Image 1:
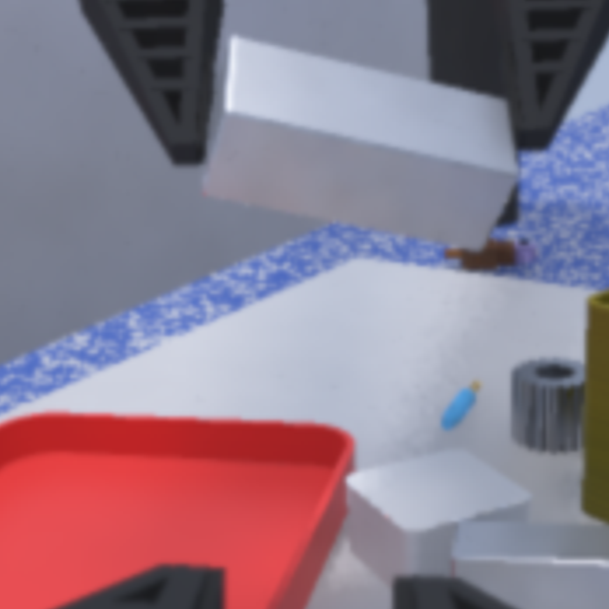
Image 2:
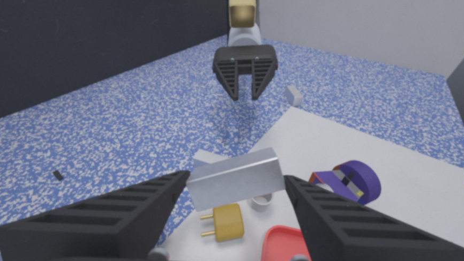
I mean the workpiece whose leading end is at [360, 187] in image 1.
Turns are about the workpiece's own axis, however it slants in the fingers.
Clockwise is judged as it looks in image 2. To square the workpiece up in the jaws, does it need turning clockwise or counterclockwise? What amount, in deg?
19 degrees clockwise
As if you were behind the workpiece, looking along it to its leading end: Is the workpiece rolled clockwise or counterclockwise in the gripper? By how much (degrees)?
19 degrees counterclockwise
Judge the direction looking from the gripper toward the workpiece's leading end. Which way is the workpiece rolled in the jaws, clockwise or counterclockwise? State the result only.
Counterclockwise
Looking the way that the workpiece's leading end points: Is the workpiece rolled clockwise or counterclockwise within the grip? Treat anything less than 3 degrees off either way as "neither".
Counterclockwise
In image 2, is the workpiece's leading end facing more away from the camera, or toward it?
Away
